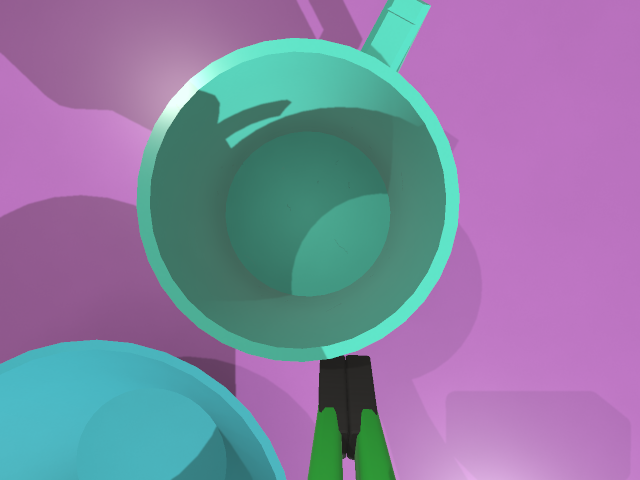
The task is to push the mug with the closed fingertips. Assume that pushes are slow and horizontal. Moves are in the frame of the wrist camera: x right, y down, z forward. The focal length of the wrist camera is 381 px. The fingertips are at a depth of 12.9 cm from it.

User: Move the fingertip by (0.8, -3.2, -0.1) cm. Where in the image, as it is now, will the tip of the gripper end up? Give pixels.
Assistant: (368, 273)

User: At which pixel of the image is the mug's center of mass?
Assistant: (312, 197)

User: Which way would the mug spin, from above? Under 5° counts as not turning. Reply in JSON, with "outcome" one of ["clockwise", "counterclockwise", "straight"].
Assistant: {"outcome": "counterclockwise"}
